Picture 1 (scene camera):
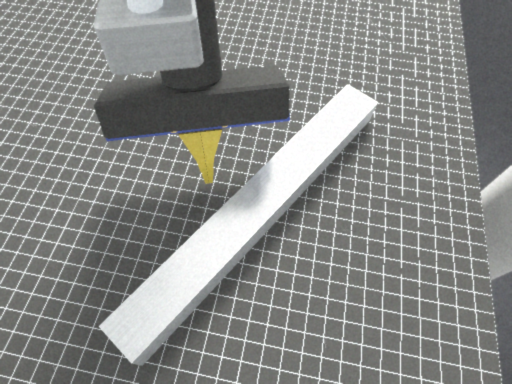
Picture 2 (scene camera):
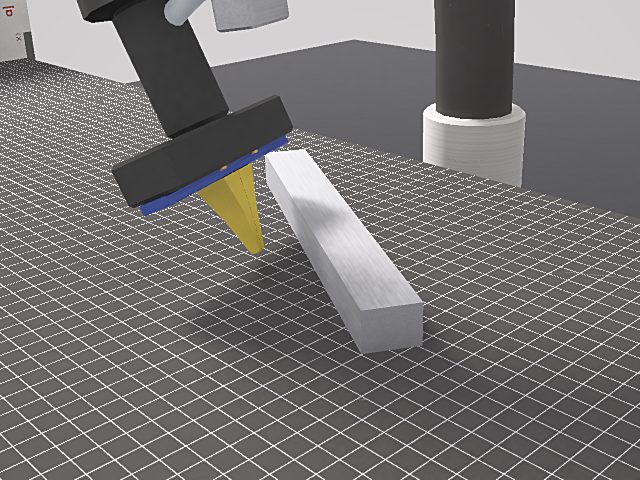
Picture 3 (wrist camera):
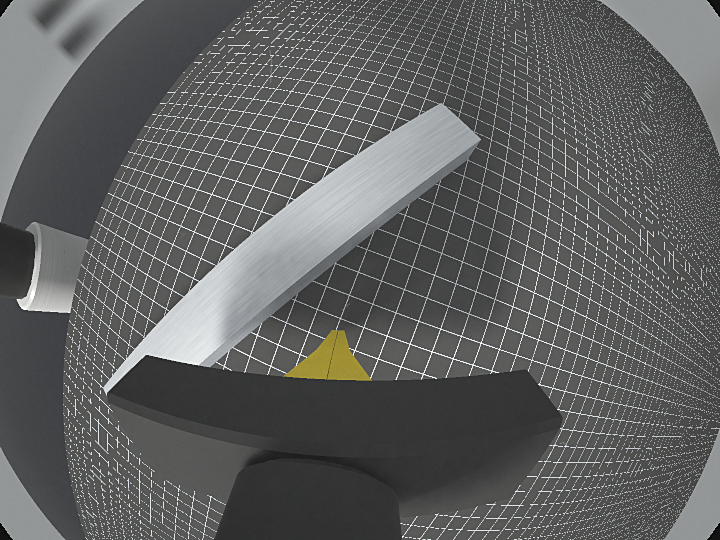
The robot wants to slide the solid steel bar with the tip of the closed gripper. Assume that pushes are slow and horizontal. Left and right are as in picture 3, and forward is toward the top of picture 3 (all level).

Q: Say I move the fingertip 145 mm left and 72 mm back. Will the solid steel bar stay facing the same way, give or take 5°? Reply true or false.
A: true

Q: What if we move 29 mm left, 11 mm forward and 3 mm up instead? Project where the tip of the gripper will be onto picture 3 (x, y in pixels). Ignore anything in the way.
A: (278, 312)
